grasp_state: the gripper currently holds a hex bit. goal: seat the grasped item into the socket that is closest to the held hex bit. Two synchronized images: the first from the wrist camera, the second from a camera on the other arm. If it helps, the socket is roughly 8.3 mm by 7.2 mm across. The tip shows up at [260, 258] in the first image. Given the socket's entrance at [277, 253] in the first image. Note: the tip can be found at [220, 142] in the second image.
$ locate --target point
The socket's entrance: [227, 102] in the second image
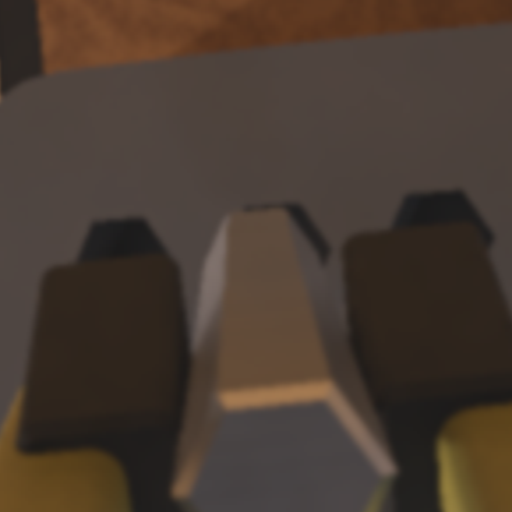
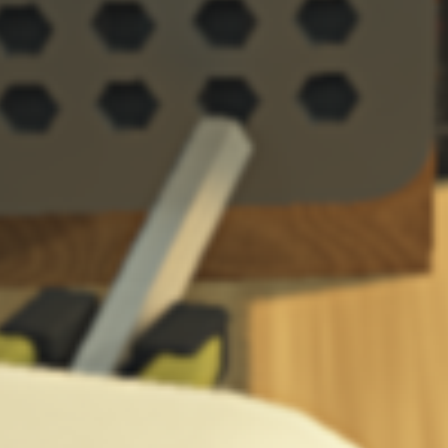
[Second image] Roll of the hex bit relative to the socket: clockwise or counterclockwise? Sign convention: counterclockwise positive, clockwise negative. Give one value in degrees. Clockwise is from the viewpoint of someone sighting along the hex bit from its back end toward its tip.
0
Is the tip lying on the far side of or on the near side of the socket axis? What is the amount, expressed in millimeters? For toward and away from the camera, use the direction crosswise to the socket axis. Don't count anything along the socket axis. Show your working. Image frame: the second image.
The second image: tip at [220, 142], socket at [227, 102]
The first image: tip at [260, 258], socket at [277, 253]
Let g be the gap along the axis, d the offset away from the second image's camera, and s the offset to the right in the second image
s ≈ -0.9 mm
In the second image it looks 4.7 mm out along the axis: 0.52 g + 0.85 d = 4.7
In the first image it looks -0.1 mm across the axis (down is positive): -0.95 d - 0.3 s = -0.1
Solving: g = 8.4 mm, d = 0.4 mm
Final answer: far side, 0.4 mm
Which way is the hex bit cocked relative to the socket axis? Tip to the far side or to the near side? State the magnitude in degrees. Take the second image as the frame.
far side, 3°
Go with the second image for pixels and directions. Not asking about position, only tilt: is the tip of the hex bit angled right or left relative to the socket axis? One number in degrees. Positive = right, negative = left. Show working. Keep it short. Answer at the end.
Tip at [220, 142]
30 mm back along its center line: [152, 277]
If it were straight, that would be at [224, 290]
The difference has a component of 71.7 px left
At about 9.27 px/mm, that's 71.7 / 9.27 = 7.7 mm
Its back end leans asin(7.7 / 30) = 15° that way, so its tip points right
Final answer: 15
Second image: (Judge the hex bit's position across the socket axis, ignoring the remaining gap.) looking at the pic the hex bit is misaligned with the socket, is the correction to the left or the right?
to the right
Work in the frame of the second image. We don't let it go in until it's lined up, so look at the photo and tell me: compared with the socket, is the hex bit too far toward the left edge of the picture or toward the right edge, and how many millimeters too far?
Toward the left edge, 0.9 mm
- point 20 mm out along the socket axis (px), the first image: [200, 284]
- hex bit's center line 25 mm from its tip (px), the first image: [266, 314]
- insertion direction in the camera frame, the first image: [0.23, -0.18, 0.96]
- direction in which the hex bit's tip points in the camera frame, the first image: [-0.03, -0.20, 0.98]
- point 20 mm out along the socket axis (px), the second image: [230, 194]
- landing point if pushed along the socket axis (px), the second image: [219, 105]
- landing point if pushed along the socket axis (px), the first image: [288, 246]
